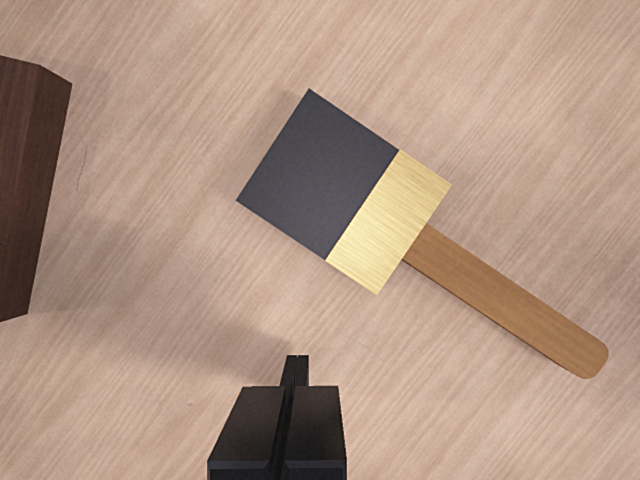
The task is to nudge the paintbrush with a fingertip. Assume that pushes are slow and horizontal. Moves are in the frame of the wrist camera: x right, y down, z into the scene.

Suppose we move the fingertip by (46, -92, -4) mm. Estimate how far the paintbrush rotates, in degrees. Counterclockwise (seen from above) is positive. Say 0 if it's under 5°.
-35

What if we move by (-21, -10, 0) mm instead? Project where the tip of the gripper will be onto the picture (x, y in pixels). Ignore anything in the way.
(251, 356)

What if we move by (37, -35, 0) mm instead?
(382, 300)

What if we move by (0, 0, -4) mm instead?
(297, 384)
